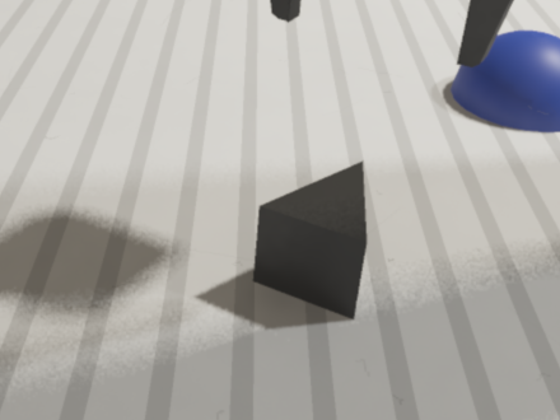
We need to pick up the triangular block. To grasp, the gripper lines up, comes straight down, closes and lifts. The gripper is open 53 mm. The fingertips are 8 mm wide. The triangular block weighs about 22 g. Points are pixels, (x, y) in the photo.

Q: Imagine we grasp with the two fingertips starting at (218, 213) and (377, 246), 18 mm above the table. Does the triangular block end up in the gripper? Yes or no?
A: Yes
